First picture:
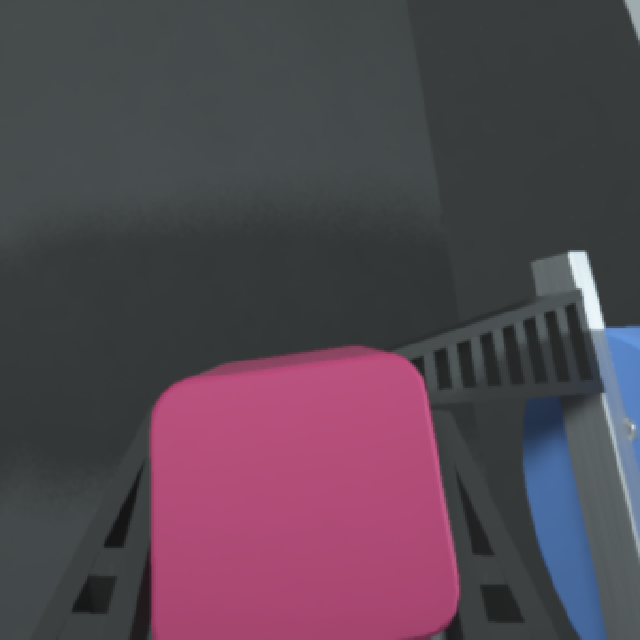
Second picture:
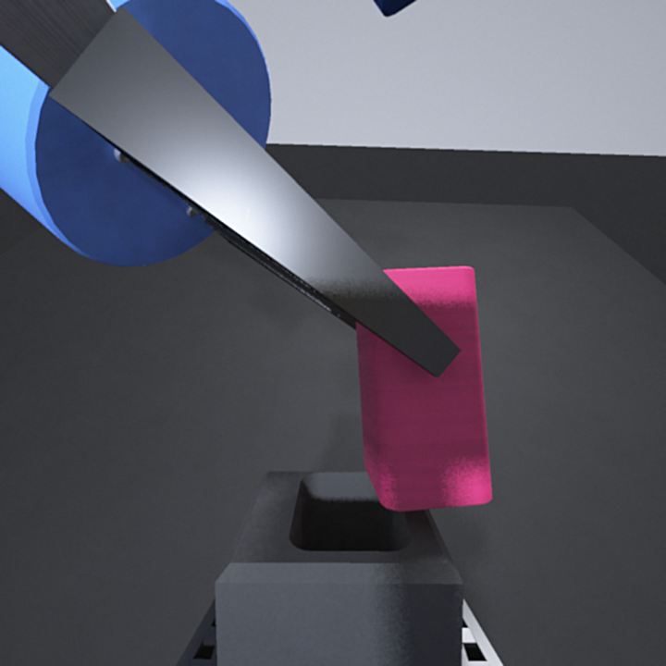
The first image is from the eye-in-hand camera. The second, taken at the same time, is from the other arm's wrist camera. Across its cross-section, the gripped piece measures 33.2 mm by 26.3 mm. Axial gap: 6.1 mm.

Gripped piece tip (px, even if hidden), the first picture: [299, 437]
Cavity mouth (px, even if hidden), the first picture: [306, 568]
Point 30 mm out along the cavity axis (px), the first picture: [332, 617]
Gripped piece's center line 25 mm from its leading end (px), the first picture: [298, 459]
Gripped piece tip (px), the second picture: [419, 480]
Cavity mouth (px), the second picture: [348, 504]
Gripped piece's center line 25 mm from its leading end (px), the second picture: [413, 387]
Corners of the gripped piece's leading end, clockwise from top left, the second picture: [364, 463], [442, 457], [497, 503], [386, 512]
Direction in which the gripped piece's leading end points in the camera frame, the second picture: [0.06, 1.00, -0.05]
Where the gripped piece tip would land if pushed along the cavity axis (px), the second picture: [419, 502]
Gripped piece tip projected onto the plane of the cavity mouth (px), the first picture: [295, 435]
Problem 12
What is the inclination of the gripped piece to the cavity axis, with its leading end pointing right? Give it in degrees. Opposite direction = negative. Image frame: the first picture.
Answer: 6
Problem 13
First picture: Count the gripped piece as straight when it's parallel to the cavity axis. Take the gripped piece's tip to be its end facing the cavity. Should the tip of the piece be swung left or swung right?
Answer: It should be swung left.
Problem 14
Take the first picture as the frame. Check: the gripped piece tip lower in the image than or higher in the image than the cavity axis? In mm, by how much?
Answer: Higher, 19.3 mm
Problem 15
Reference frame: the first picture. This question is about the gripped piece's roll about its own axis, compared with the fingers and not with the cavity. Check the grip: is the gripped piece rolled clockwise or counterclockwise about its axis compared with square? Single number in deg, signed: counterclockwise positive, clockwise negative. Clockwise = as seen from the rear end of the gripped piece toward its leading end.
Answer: 8
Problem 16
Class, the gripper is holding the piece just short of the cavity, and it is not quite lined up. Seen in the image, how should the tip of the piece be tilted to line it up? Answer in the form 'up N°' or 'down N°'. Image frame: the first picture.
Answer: down 3°
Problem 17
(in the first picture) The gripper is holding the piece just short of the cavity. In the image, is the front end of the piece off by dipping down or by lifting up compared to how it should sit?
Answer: up
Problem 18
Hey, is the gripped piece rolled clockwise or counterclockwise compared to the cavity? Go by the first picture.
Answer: Counterclockwise
